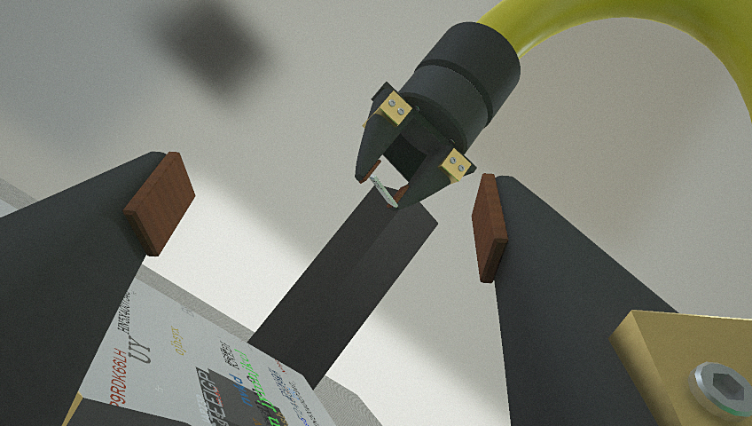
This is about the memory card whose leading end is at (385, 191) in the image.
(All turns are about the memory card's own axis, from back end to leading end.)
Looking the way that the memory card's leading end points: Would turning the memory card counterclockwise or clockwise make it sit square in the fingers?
clockwise
